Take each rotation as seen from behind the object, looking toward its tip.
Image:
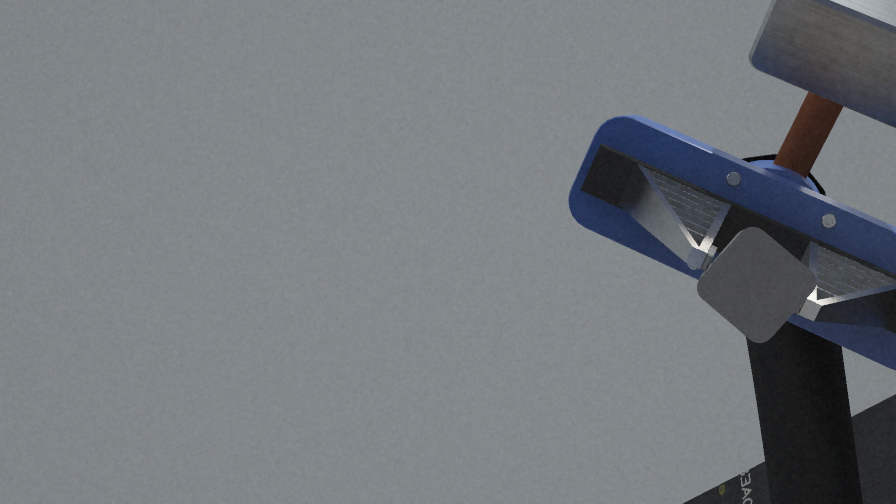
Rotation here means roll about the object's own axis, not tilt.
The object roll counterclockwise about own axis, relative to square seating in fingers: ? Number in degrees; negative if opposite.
16

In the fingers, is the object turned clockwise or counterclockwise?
Counterclockwise

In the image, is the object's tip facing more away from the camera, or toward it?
Toward
